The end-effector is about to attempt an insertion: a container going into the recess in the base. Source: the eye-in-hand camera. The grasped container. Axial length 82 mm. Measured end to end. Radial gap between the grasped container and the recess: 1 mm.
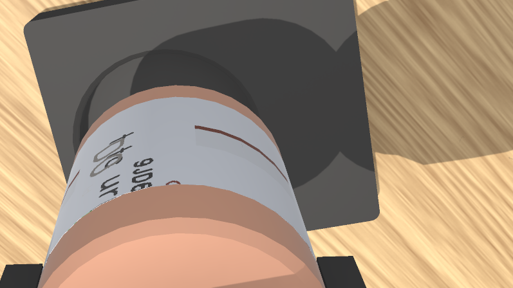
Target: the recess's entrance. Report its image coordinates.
(167, 141)
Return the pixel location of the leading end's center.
(178, 180)
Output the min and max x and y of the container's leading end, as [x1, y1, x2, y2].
[81, 90, 275, 262]
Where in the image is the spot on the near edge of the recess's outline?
(177, 55)
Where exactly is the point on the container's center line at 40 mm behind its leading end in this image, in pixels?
(180, 264)
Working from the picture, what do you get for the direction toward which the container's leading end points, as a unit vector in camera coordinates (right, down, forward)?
[-0.02, -0.38, 0.93]
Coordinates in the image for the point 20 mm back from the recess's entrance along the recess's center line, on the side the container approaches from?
(164, 165)
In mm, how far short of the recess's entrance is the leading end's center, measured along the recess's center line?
41 mm
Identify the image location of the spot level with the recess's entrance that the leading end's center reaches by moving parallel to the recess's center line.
(183, 129)
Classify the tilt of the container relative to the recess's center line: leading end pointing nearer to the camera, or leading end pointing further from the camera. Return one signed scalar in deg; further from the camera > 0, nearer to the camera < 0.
-3
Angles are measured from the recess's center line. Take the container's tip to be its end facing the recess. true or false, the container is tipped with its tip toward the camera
true
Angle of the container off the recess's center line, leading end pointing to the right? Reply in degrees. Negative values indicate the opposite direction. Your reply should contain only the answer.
-3
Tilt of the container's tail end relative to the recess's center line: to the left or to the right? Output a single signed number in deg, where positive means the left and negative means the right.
-3
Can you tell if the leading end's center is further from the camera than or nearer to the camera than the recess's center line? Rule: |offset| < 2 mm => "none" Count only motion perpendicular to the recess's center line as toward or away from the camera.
nearer
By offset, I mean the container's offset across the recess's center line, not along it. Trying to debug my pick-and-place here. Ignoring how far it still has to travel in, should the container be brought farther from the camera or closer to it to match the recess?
Farther
